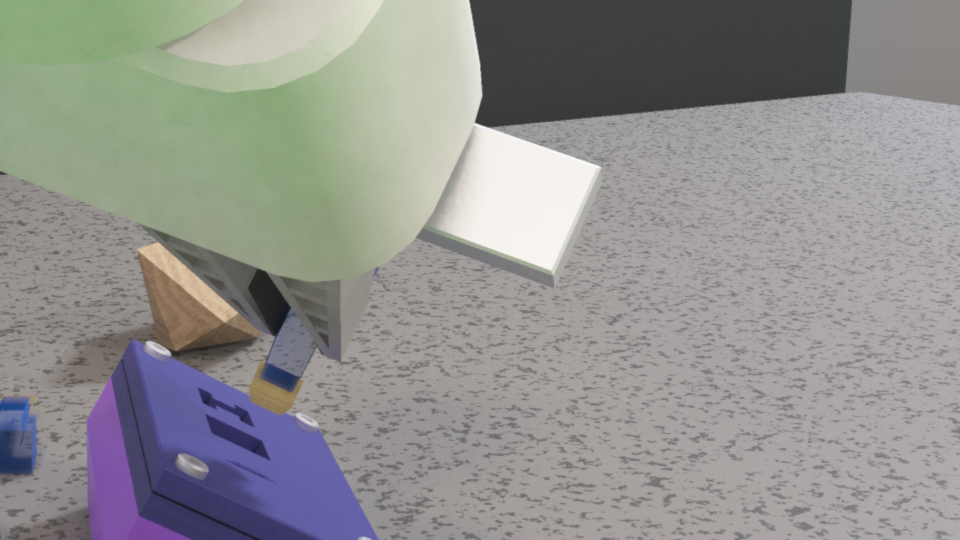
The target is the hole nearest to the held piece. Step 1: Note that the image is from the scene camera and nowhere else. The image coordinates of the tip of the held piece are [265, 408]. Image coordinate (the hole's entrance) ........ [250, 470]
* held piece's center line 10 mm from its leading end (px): [286, 363]
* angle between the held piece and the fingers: 68°
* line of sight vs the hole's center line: 77°
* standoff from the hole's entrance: 12.3 mm
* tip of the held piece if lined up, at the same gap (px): [280, 417]
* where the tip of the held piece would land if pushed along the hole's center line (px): [236, 461]
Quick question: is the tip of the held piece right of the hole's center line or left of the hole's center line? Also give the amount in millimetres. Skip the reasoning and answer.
left, 3.4 mm
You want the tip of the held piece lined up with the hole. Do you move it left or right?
right
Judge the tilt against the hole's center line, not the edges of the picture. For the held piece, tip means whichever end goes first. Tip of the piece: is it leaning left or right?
Right.
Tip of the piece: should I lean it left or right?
Left.
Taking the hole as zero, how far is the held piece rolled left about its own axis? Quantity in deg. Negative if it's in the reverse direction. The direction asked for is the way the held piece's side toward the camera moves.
20
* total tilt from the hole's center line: 5°
